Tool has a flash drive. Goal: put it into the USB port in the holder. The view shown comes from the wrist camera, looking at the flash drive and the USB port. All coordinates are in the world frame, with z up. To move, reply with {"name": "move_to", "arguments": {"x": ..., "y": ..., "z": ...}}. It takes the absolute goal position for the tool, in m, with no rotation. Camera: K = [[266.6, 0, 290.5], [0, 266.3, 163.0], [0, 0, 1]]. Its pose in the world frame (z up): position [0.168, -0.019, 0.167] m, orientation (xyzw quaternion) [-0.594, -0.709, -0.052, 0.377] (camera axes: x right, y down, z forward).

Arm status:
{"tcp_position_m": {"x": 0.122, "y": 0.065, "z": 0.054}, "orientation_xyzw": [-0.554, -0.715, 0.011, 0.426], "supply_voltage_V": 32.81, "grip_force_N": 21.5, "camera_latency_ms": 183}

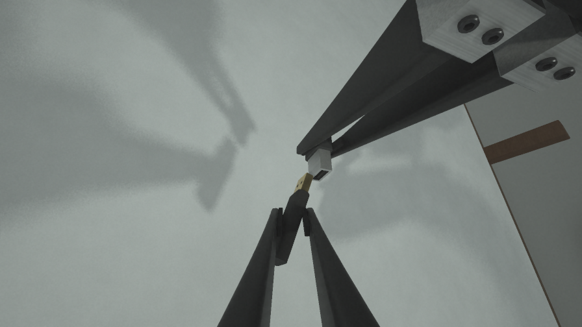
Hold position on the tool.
{"name": "move_to", "arguments": {"x": 0.122, "y": 0.065, "z": 0.054}}
